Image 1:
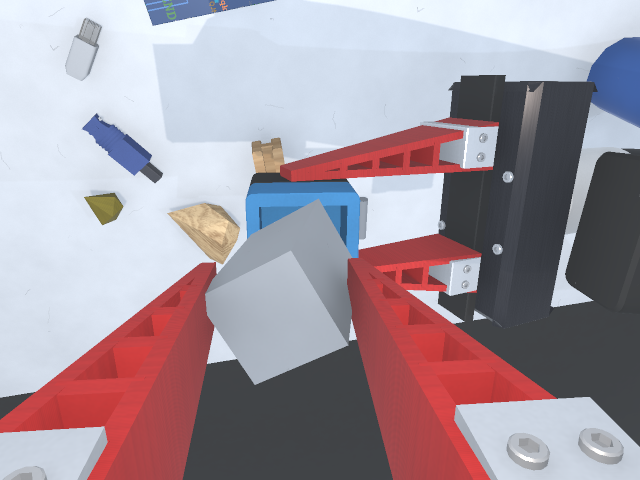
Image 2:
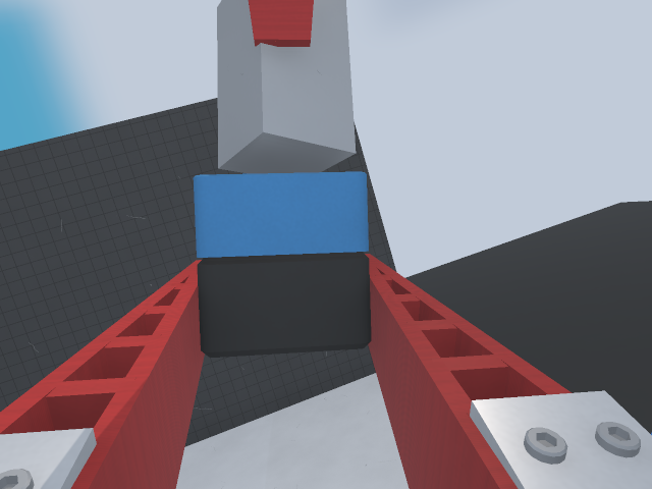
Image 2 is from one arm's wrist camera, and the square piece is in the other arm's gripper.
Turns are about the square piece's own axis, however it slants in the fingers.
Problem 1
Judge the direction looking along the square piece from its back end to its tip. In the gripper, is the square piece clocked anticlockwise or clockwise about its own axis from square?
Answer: anticlockwise
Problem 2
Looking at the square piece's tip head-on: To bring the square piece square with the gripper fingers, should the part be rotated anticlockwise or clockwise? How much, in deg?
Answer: 30° anticlockwise
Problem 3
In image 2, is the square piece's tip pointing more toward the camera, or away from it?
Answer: toward
